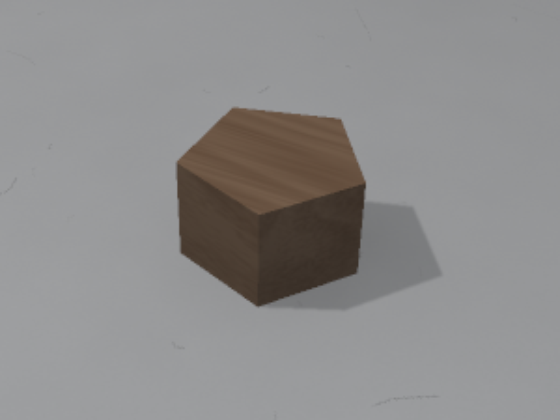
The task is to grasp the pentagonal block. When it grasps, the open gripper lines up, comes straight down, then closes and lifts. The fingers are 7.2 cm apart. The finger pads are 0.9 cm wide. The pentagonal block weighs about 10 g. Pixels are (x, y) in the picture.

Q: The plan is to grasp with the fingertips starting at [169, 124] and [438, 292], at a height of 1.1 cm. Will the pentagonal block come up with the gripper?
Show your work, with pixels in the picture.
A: Way in: clear.
The fingers overlap it by 1.0 cm from their tips.
Width at the pads: 3.4 cm
Once gripped, the pads press on it head-on.
Weight: about 10 g
Center of mass: [274, 201], 0.3 cm horizontally from the middle of where it's gripped
The pads can hold that.
Answer: Yes
